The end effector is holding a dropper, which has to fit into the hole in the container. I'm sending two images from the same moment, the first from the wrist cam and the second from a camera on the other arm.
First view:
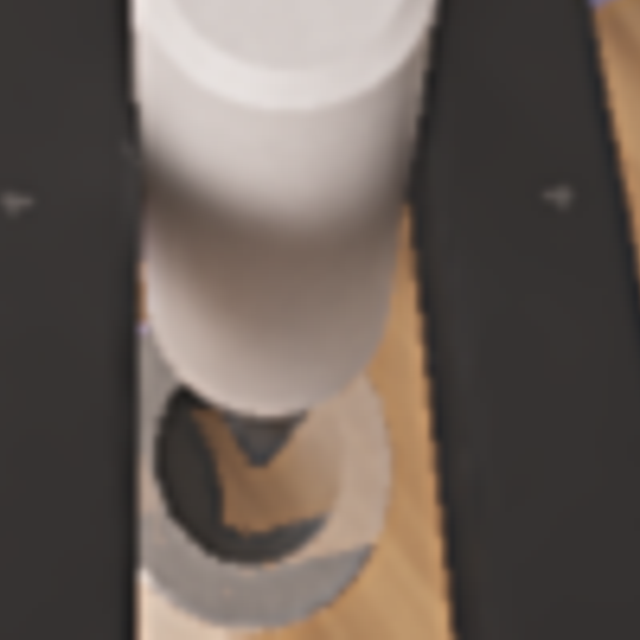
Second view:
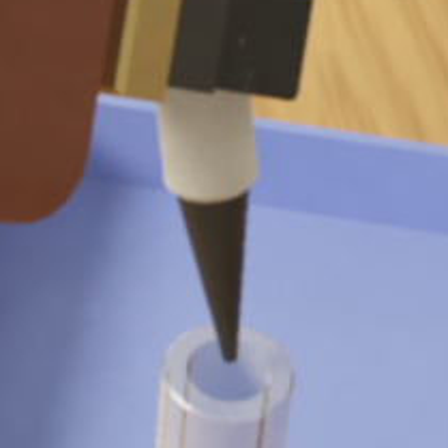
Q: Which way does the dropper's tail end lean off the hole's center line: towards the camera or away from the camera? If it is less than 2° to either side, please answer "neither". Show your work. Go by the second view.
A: Leading end at (230, 359)
30 mm back along its center line: (206, 136)
If it were straight, that would be at (249, 180)
The difference has a component of 50.0 px away from the camera
At about 5.83 px/mm, that's 50.0 / 5.83 = 8.6 mm
Its tail end leans asin(8.6 / 30) = 17° that way, so its leading end points towards the camera
So: Away

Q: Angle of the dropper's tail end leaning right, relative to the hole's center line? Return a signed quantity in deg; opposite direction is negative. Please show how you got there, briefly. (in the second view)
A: Leading end at (230, 359)
30 mm back along its center line: (206, 136)
If it were straight, that would be at (249, 180)
The difference has a component of 48.0 px left
At about 8.69 px/mm, that's 48.0 / 8.69 = 5.5 mm
Its tail end leans asin(5.5 / 30) = 11° that way, so its leading end points right
So: -11
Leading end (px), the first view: (260, 450)
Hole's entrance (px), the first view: (249, 457)
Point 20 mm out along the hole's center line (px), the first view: (382, 412)
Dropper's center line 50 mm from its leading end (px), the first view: (279, 71)
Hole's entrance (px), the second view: (228, 369)
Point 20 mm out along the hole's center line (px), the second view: (240, 254)
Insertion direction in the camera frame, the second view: [0.00, 0.75, 0.66]
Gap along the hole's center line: 1.8 mm
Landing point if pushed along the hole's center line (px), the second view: (229, 369)
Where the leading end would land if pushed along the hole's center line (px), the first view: (249, 453)

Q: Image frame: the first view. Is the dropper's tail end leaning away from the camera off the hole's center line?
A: No
